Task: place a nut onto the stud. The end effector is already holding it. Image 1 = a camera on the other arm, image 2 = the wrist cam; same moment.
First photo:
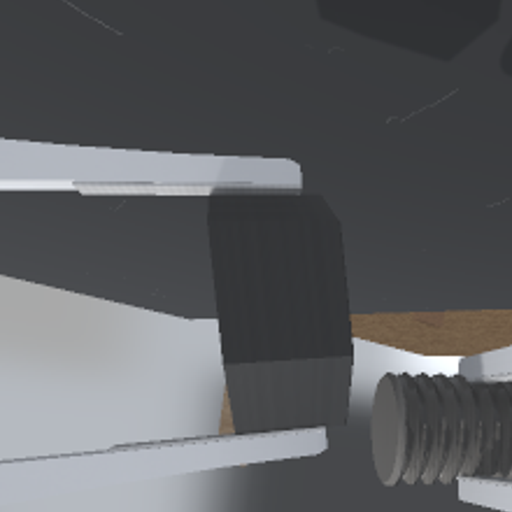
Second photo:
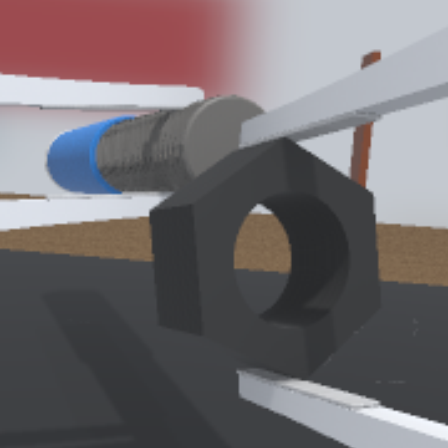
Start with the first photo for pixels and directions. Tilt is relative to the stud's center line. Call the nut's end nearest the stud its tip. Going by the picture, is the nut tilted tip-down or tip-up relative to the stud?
tip-up

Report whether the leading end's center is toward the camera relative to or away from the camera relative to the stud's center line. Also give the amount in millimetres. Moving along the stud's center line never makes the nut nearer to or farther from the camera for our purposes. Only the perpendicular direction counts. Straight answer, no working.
1.8 mm toward

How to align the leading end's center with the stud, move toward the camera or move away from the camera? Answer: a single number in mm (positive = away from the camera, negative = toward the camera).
1.8

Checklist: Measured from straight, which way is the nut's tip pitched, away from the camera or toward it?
The tip is pitched 3° toward the camera.

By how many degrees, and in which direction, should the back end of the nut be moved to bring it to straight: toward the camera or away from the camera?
3°, toward the camera
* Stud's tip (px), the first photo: [383, 429]
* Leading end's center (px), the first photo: [334, 310]
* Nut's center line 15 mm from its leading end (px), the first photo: [253, 314]
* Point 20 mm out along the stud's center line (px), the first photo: [282, 429]
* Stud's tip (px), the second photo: [233, 148]
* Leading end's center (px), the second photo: [240, 259]
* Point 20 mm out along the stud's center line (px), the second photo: [277, 145]
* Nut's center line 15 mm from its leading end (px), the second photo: [278, 259]
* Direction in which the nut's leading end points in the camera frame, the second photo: [-0.49, 0.00, 0.87]
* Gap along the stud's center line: 10.6 mm
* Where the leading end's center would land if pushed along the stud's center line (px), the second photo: [220, 254]
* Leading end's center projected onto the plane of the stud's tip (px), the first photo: [388, 313]

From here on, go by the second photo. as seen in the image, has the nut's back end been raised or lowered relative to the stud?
it's been raised.

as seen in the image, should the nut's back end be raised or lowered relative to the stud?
it should be lowered.
